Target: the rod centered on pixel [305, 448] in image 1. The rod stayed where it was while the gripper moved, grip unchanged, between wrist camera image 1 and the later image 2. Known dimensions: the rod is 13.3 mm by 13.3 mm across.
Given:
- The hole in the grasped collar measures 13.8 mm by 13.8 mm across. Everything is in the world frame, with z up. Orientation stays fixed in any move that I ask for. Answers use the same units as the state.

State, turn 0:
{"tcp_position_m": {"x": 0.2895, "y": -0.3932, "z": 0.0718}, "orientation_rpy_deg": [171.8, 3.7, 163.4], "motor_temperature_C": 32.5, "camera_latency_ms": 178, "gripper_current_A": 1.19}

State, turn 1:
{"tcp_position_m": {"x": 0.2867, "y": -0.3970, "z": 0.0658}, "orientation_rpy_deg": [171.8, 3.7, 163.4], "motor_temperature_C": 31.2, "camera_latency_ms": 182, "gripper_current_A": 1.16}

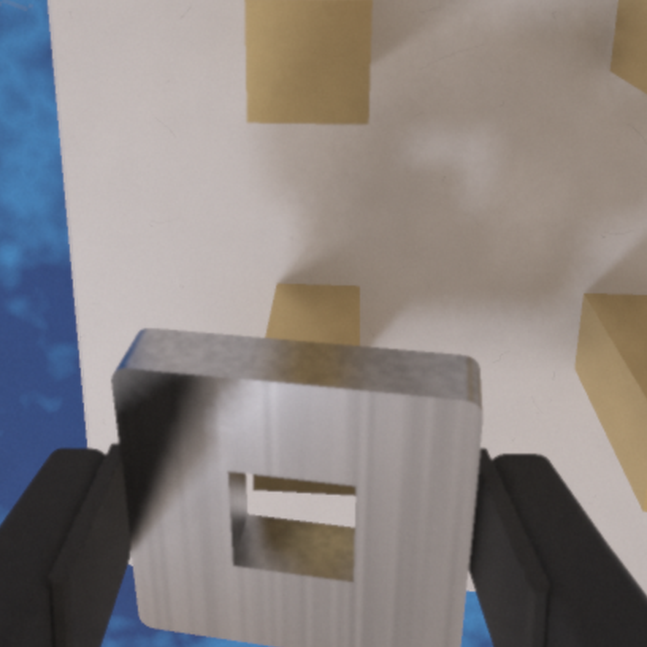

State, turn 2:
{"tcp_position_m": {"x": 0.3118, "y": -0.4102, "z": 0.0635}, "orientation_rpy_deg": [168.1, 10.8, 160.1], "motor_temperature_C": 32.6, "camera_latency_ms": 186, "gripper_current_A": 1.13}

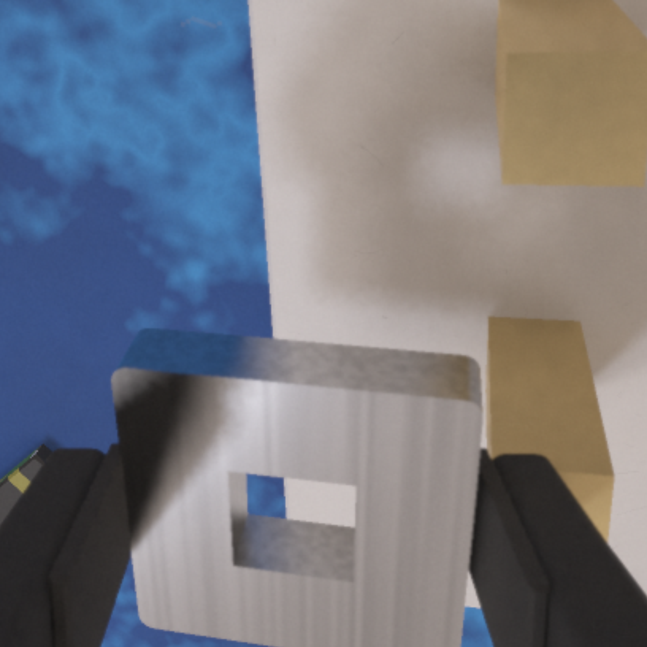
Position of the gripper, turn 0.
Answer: {"x": 0.2895, "y": -0.3932, "z": 0.0718}

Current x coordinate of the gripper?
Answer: 0.3118 m
